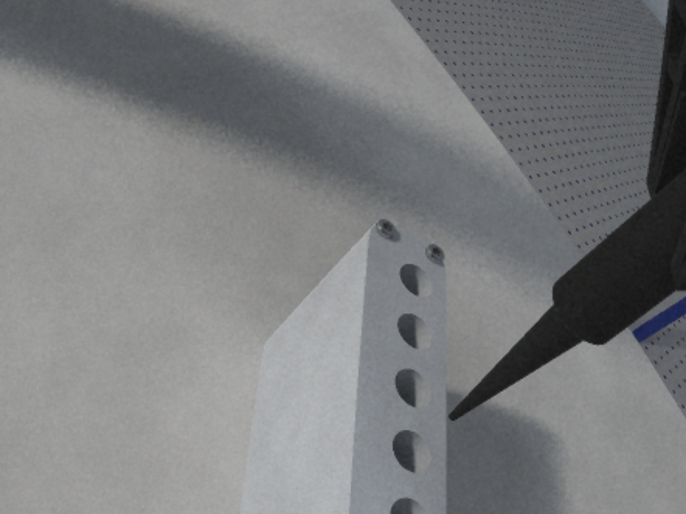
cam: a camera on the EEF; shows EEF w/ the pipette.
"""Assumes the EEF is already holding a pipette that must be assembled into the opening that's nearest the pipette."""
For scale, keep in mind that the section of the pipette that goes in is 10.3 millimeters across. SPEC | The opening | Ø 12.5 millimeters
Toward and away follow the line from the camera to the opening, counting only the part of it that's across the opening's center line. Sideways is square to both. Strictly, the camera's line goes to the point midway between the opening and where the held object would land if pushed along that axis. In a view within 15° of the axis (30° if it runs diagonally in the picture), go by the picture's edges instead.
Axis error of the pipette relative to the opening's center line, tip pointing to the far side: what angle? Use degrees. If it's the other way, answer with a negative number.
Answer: 3
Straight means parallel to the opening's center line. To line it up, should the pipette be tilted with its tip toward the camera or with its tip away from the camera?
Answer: Tilt it 3° with its tip toward the camera.
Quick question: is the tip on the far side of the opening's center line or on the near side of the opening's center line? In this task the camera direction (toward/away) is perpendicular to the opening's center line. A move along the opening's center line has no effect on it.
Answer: near side
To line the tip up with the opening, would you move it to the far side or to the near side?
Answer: far side
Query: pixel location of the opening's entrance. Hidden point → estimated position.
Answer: (411, 451)
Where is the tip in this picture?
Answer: (452, 417)
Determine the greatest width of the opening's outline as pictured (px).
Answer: 46 px
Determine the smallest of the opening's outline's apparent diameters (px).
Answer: 33 px
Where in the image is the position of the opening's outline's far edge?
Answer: (425, 442)
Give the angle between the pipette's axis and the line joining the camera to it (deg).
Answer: 45°
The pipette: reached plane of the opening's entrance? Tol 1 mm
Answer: no
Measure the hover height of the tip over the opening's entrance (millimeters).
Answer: 23.0 mm
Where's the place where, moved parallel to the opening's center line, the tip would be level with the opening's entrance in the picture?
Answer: (398, 453)
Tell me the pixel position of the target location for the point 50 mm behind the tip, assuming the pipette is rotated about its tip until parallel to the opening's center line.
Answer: (603, 315)
